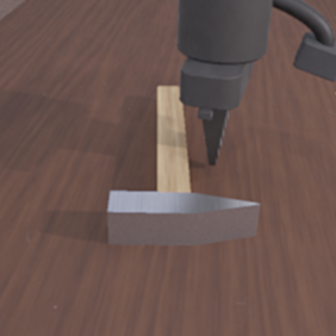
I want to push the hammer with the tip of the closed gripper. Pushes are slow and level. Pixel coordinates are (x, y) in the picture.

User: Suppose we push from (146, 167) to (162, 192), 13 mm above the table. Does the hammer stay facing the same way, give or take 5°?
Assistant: No
